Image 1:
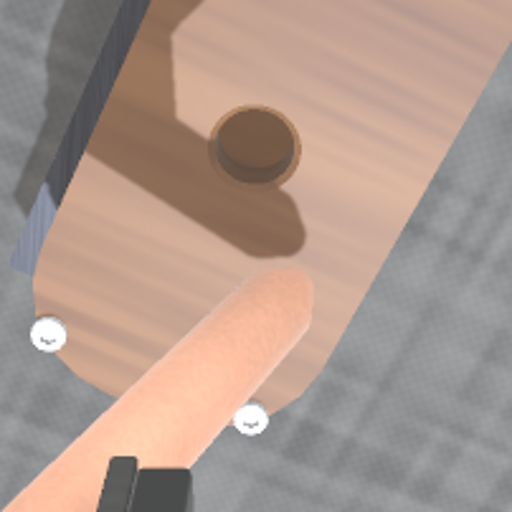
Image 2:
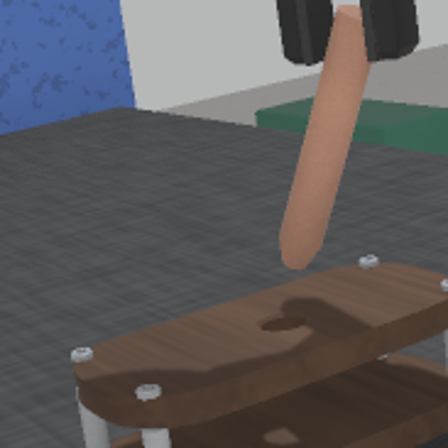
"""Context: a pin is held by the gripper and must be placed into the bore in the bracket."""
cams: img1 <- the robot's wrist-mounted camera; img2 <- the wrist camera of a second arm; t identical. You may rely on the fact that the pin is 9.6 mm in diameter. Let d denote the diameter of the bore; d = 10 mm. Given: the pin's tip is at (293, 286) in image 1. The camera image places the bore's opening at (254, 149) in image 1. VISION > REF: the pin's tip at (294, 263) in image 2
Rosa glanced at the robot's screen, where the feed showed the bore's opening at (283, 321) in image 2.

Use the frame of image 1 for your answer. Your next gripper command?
Swing the pin's rear end 23° right, pivoting on its tip. Move the pin 6 mm left and 15 mm towards the camera. Then guide it straight in.
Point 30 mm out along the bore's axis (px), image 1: (242, 252)
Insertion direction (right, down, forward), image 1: [0.00, -0.37, 0.93]
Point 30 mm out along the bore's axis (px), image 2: (265, 183)
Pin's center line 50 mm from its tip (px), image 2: (350, 52)
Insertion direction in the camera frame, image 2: [0.16, 0.96, 0.23]
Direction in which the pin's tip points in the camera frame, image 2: [-0.17, 0.88, 0.45]
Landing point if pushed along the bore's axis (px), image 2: (298, 296)
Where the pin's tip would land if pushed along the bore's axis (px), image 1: (294, 259)
